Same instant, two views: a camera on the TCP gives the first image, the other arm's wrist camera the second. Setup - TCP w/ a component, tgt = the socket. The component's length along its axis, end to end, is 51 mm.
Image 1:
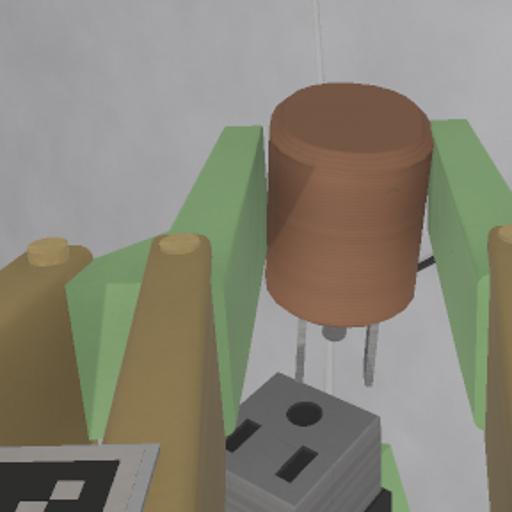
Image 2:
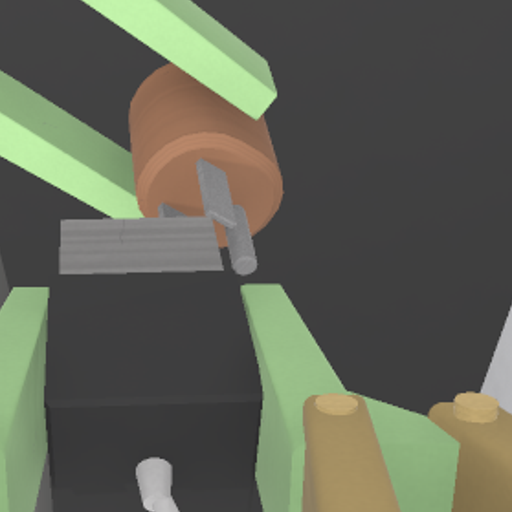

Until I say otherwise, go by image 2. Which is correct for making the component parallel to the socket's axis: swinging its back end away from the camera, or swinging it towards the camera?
away
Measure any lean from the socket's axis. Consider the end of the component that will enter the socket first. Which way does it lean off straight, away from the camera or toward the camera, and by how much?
Away from the camera, 6.2°
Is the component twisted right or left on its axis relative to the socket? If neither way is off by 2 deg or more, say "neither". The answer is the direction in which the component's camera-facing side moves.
right
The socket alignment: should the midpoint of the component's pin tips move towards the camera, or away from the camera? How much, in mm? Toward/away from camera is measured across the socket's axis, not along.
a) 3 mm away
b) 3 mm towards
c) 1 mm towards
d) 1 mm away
b
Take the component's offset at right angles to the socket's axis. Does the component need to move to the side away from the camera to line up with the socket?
No
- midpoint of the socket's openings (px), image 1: (285, 432)
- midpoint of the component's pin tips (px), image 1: (333, 355)
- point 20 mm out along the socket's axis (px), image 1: (279, 341)
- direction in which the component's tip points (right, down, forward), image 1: [-0.05, 0.87, 0.48]
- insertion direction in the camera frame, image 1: [0.03, 0.91, 0.42]
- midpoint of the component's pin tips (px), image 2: (221, 255)
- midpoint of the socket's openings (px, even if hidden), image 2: (135, 273)
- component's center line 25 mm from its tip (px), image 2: (206, 178)
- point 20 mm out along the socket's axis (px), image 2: (130, 216)
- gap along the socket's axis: 6 mm
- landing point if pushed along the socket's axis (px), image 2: (225, 273)
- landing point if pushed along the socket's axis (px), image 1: (334, 381)
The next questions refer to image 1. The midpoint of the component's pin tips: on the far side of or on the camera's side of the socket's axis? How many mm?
14 mm to the far side
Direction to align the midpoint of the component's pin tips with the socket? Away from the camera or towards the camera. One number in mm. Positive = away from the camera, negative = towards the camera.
-14
